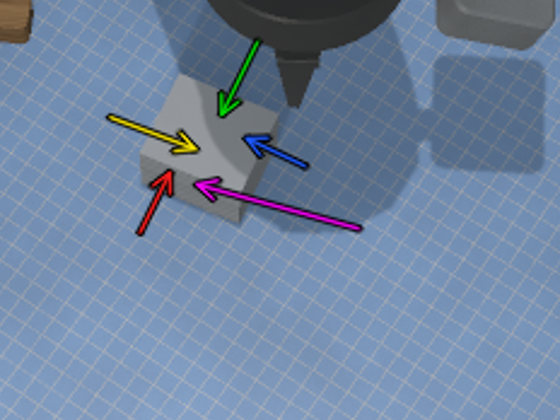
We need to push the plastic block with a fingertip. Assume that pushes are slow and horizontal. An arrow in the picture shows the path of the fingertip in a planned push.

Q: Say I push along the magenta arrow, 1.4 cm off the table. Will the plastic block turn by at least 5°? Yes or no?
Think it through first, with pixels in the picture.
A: The push goes from (359, 228) to (197, 184).
In the picture, it goes mostly left.
The center of mass is at (209, 148).
The push's line passes below the center of mass.
Pushing left, below the center of mass, turns it clockwise.
Answer: Yes
